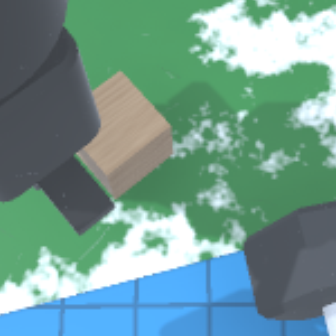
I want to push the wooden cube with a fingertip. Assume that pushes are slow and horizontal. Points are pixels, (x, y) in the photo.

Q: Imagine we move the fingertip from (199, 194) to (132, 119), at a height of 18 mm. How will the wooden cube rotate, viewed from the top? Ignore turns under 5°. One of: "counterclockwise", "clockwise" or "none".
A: counterclockwise
